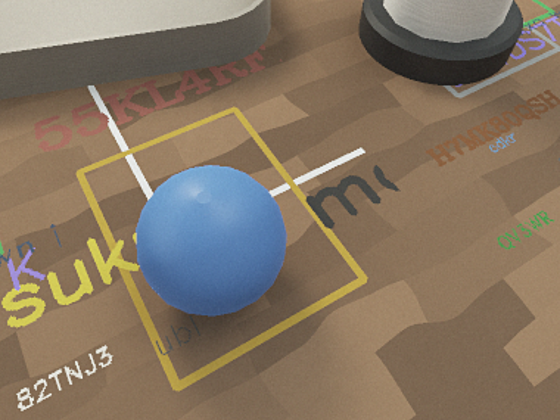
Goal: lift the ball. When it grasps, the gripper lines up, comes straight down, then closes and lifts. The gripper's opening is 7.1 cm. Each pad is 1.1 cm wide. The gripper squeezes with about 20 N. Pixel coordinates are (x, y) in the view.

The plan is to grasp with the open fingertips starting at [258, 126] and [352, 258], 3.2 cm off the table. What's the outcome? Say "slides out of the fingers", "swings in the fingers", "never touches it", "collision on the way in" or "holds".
never touches it
